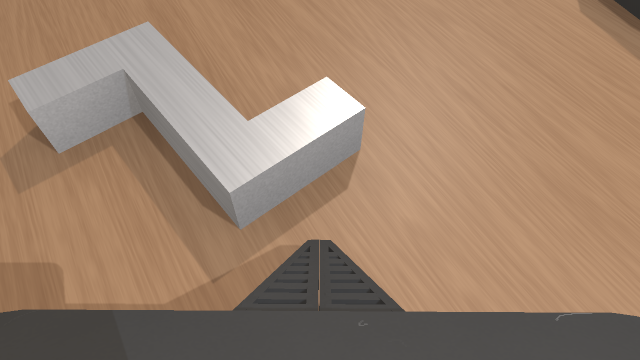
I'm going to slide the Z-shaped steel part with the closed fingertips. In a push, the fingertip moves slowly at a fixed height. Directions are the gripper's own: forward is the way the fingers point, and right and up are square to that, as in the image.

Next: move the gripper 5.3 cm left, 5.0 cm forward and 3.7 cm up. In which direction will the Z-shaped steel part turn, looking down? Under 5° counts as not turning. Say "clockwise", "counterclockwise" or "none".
none

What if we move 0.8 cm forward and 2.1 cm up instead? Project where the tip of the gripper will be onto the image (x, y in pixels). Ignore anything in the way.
(319, 190)

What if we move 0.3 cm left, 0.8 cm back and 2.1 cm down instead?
(311, 313)
